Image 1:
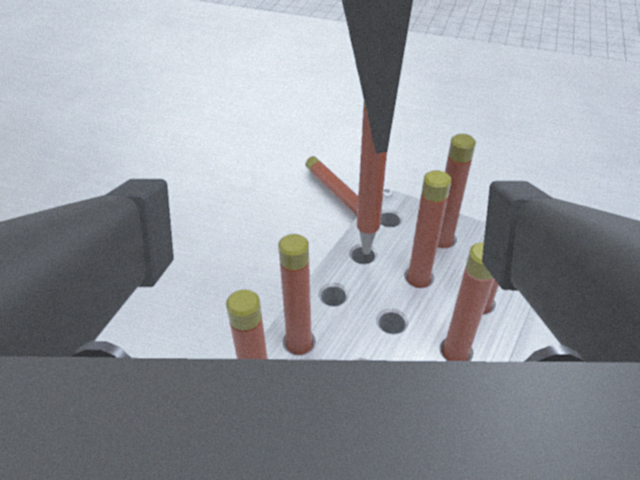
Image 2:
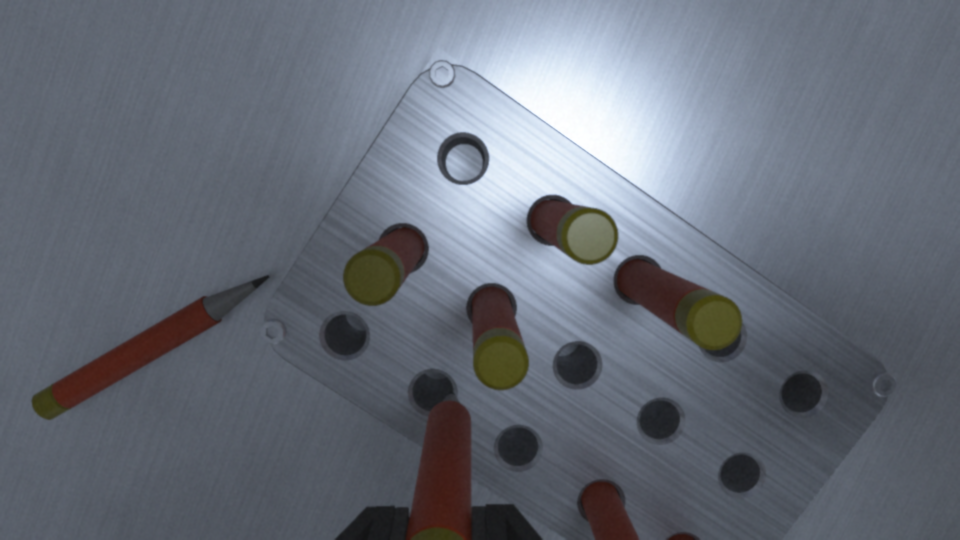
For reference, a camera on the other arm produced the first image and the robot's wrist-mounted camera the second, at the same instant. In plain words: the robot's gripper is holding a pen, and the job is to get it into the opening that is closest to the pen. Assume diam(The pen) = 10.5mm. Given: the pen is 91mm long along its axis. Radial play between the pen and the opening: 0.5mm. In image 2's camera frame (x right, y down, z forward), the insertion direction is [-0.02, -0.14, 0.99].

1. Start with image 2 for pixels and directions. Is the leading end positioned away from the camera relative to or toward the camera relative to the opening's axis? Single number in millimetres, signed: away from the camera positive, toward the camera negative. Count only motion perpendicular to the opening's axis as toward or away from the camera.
-1.1
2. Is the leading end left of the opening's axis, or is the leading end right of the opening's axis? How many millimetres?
5.2 mm right
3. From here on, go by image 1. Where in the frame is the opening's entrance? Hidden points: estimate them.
(363, 253)
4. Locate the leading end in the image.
(365, 260)
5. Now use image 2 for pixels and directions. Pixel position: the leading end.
(452, 393)
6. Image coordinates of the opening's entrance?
(432, 392)
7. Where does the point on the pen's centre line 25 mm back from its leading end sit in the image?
(449, 425)
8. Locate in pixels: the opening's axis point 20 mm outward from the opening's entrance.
(428, 417)
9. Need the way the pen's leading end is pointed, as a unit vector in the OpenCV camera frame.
[-0.02, -0.14, 0.99]
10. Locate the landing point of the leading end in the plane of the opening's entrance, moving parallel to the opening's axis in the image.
(452, 391)
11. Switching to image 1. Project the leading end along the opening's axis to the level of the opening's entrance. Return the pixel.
(365, 262)
